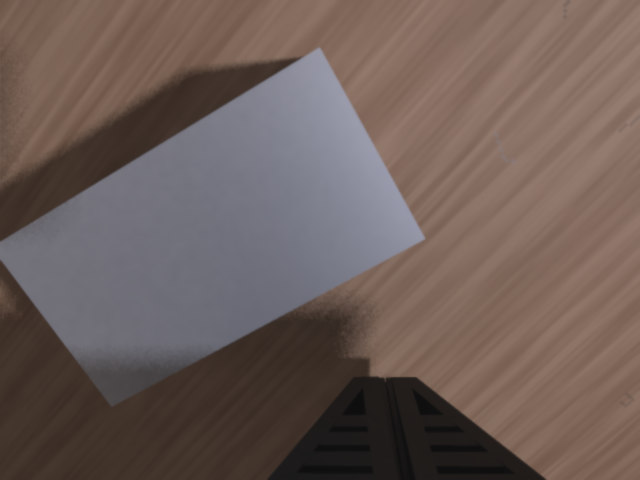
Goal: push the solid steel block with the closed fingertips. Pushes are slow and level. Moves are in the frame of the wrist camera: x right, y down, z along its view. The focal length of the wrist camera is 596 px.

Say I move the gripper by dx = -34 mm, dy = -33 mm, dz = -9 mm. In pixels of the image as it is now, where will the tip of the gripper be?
(199, 225)

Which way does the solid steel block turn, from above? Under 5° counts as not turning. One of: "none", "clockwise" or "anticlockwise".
clockwise
